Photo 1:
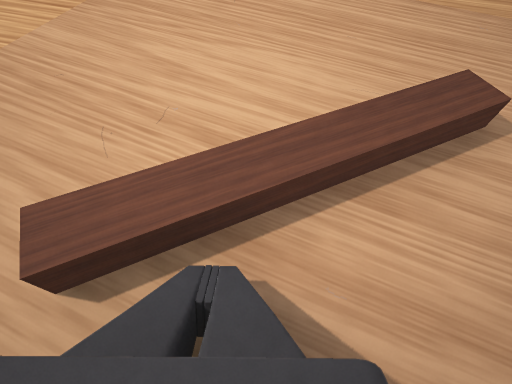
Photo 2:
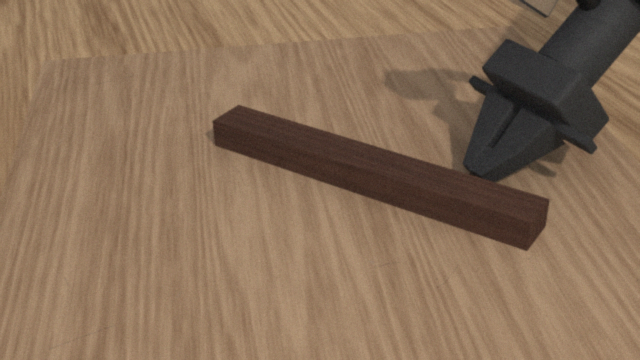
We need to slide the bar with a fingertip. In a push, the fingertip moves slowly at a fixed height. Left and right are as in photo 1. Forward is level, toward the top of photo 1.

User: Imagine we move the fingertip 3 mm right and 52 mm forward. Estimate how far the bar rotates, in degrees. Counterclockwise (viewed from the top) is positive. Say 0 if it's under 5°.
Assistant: -15

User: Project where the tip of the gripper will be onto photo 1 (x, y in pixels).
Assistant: [228, 170]

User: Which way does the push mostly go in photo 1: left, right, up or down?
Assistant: up

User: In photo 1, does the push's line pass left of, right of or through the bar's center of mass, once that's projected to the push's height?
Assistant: Left of it

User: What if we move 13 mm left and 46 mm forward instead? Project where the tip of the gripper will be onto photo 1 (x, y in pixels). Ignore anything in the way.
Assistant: [192, 179]
